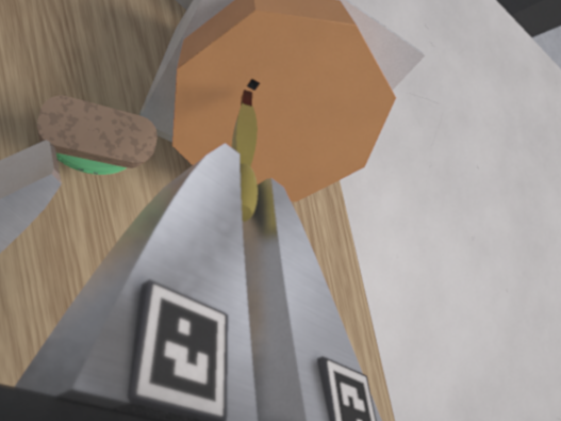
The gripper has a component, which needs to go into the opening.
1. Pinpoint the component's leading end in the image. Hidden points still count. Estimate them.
[246, 94]

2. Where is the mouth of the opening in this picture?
[253, 84]

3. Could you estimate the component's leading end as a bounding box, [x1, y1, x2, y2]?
[240, 89, 253, 100]

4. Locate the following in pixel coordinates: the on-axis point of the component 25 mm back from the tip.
[245, 122]

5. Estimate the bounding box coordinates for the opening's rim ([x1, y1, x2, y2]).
[245, 77, 260, 91]

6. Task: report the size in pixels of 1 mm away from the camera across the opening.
2.1

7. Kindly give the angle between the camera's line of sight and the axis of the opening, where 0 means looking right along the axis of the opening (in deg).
28

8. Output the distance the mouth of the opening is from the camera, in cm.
17.8 cm

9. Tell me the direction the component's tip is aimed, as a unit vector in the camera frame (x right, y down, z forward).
[0.05, -0.57, 0.82]

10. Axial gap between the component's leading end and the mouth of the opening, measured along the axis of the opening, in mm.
6 mm

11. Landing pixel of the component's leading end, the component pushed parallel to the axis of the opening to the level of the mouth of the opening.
[246, 88]

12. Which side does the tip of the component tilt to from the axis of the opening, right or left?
Right

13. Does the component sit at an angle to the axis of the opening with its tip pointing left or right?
Right

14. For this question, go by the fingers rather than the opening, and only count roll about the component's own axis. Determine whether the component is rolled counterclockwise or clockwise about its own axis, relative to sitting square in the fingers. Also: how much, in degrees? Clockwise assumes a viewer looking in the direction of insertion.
Can't tell exactly from this view: probably between 6 degrees counterclockwise and 36 degrees counterclockwise. A closer look or another angle would help.

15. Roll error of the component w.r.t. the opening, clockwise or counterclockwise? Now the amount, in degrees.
Unclear from this view: probably between 6 degrees counterclockwise and 35 degrees counterclockwise. A closer look or another angle would help.

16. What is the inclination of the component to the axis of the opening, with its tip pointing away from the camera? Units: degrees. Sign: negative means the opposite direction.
5

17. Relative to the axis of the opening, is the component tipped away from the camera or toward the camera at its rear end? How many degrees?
5 degrees toward

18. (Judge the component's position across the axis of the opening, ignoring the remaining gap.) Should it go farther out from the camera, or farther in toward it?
Farther in toward the camera, 1 mm.
